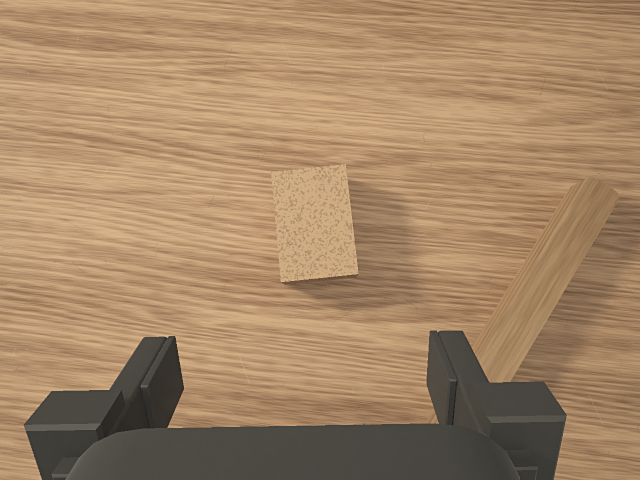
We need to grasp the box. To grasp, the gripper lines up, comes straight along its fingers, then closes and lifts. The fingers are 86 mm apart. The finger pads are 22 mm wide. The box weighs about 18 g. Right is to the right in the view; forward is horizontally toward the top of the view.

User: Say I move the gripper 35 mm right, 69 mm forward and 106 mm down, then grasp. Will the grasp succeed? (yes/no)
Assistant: no

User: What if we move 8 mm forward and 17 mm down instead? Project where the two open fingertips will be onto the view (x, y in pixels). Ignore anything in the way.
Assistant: [195, 335] and [416, 330]

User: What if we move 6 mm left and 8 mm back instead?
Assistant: [163, 385] and [412, 380]
